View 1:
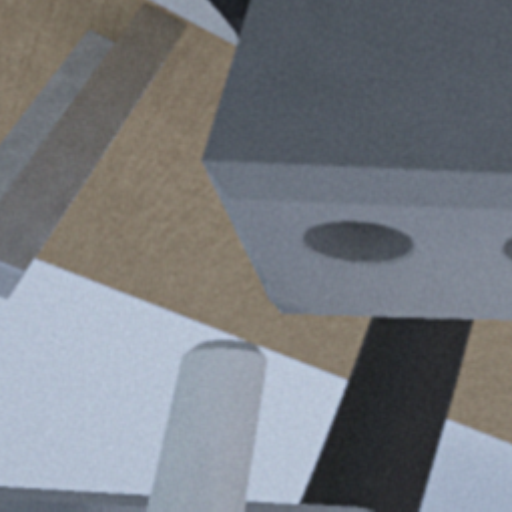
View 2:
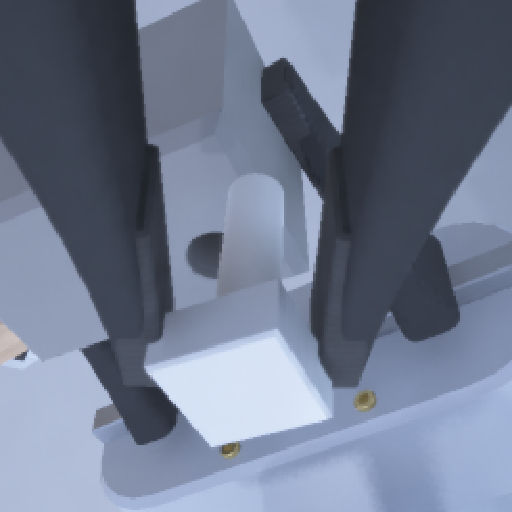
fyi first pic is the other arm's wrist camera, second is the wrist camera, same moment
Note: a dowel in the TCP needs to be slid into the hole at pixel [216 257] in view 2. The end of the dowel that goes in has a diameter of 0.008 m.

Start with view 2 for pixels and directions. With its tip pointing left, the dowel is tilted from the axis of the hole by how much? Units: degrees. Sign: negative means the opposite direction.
-3
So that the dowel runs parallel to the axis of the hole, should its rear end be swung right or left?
right
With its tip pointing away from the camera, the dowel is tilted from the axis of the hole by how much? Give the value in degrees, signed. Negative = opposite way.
0
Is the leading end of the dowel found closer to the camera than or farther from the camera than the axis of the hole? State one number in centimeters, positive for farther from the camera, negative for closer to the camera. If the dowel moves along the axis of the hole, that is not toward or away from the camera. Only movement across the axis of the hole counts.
-1.70
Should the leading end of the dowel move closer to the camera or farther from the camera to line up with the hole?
farther
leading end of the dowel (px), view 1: [227, 347]
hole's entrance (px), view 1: [358, 245]
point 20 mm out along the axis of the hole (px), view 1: [320, 509]
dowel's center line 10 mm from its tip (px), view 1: [204, 466]
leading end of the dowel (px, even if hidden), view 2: [256, 192]
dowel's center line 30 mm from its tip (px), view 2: [244, 347]
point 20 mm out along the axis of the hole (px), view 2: [212, 347]
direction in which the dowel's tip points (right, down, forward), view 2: [0.05, -0.72, 0.69]
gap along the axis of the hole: 0.57 cm
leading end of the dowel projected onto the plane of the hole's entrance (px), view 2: [256, 169]
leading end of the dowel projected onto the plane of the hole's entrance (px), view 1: [241, 289]
